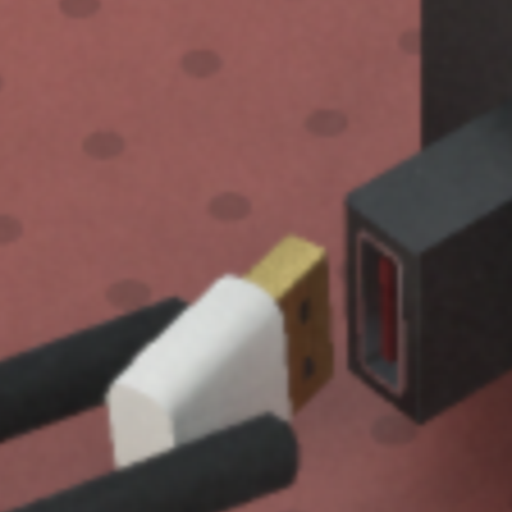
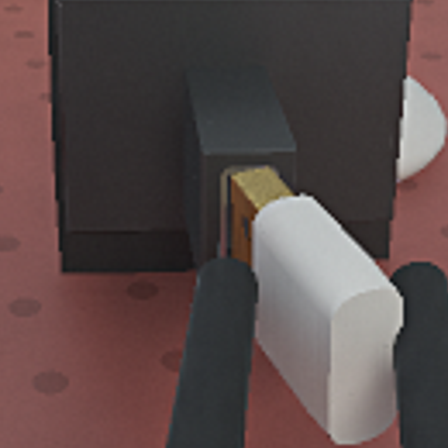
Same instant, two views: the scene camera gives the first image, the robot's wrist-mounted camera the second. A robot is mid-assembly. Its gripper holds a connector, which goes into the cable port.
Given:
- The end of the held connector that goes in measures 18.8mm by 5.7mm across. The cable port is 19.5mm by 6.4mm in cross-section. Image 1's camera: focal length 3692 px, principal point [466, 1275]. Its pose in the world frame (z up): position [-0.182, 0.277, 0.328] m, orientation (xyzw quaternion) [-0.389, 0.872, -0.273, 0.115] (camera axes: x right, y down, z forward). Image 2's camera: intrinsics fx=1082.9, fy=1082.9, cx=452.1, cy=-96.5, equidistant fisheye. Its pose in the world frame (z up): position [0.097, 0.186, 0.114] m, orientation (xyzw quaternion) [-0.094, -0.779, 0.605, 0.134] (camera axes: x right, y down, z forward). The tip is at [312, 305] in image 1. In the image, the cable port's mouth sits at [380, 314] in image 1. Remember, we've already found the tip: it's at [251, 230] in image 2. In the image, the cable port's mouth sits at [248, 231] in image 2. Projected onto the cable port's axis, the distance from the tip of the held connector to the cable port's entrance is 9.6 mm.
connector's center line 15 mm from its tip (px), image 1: [236, 378]
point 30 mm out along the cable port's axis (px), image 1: [185, 430]
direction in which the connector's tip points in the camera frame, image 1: [0.56, -0.68, 0.48]
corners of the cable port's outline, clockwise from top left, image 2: [226, 173], [272, 171], [269, 285], [226, 288]
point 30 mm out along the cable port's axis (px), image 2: [285, 358]
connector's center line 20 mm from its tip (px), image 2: [316, 311]
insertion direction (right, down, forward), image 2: [-0.31, -0.25, 0.92]
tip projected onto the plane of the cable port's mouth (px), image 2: [241, 195]
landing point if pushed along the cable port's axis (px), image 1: [374, 269]
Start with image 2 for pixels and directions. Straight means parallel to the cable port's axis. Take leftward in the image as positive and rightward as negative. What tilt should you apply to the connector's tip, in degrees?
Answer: -14°
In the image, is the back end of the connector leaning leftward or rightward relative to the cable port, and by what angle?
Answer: Rightward, 14°
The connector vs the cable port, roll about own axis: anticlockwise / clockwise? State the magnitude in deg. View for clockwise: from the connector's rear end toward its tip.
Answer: anticlockwise, 2°
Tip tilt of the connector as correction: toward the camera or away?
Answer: As correction, the tip should be tilted 3° away from the camera.
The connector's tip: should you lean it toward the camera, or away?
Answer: away
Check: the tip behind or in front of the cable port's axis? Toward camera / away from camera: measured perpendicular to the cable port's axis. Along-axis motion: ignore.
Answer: in front
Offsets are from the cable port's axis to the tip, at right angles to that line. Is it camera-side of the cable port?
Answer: Yes.
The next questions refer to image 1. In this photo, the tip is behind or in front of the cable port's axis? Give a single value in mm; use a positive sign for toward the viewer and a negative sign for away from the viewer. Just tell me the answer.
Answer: 3.8
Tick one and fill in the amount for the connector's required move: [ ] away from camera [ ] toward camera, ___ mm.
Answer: Away from camera, 3.8 mm
